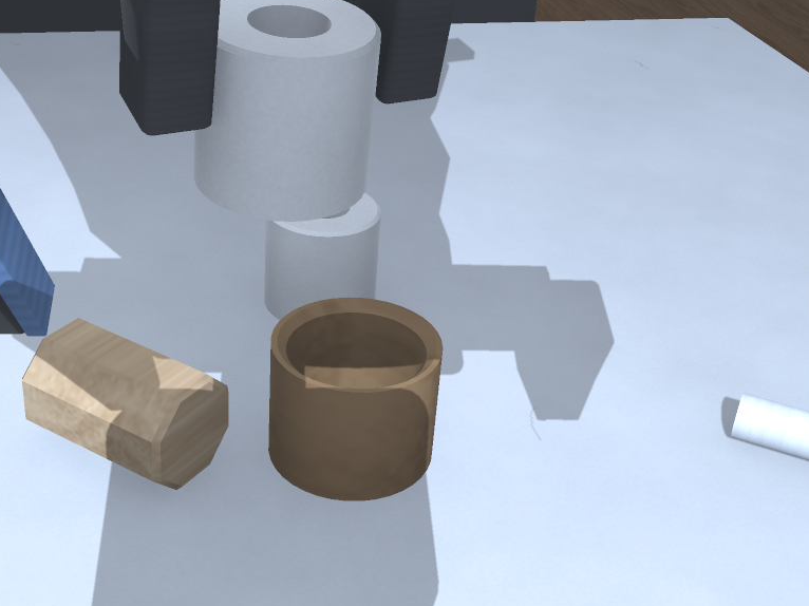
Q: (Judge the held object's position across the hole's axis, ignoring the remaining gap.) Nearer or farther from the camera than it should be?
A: nearer
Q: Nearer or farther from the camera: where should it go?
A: farther
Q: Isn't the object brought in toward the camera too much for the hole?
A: Yes
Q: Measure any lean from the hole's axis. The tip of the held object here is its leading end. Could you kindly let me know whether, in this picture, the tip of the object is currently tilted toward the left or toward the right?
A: The tip is tilted toward the left.
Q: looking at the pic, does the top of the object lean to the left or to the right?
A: right
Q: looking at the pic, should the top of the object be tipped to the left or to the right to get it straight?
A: left
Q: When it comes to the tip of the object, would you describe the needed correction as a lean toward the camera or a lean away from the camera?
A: Toward
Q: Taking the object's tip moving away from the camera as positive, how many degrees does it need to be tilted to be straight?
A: -3°
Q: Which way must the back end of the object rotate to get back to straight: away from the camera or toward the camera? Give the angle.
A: Away from the camera, 3°
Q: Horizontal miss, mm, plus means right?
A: -15.4 mm
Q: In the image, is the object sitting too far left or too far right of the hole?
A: Left
